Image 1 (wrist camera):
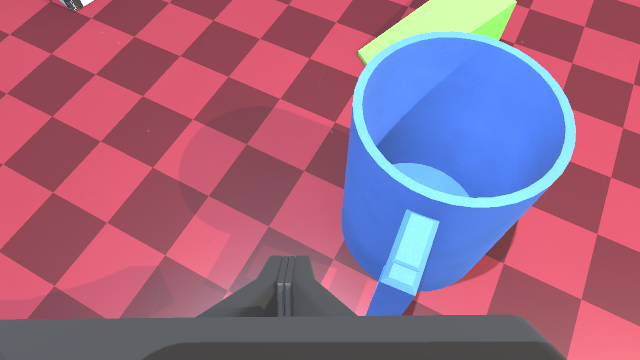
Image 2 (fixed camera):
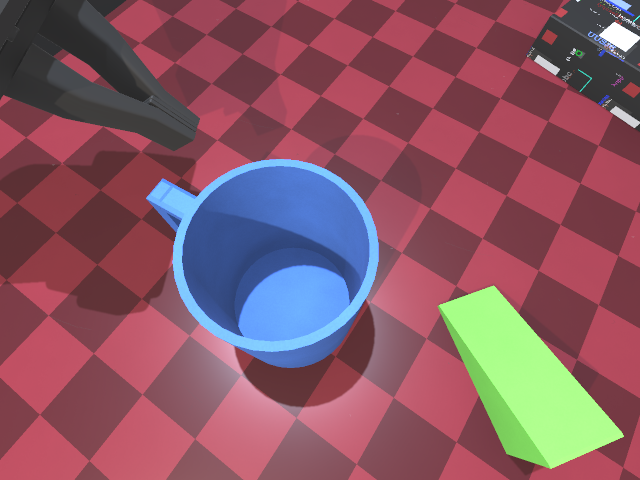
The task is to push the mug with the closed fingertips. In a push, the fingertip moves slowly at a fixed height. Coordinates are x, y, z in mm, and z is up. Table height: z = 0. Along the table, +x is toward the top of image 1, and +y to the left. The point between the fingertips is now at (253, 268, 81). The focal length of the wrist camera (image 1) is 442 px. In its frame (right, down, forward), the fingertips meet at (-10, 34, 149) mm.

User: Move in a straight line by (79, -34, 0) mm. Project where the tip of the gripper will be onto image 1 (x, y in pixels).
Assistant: (375, 98)

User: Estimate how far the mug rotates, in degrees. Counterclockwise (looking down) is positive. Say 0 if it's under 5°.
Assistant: -41

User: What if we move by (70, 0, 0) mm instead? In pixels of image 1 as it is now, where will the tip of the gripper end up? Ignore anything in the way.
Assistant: (295, 115)

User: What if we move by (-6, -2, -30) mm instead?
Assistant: (299, 319)

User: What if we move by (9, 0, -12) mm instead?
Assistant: (292, 267)

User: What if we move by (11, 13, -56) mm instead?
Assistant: (270, 293)

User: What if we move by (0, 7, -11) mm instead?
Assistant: (271, 291)
